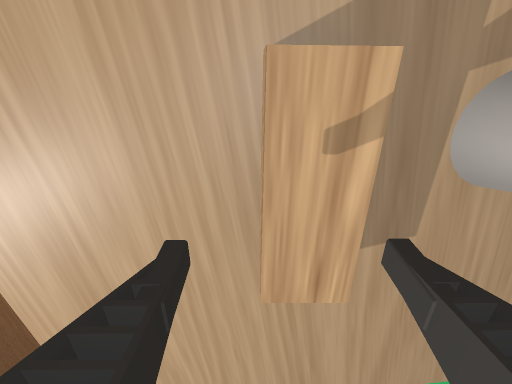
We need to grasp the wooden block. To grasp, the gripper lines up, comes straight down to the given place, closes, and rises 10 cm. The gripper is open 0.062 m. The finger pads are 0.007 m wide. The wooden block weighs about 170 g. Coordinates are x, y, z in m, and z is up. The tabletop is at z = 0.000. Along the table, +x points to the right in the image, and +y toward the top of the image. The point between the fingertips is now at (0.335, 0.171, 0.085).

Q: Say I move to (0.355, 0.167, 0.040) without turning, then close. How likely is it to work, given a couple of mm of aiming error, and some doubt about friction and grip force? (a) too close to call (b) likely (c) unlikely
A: a
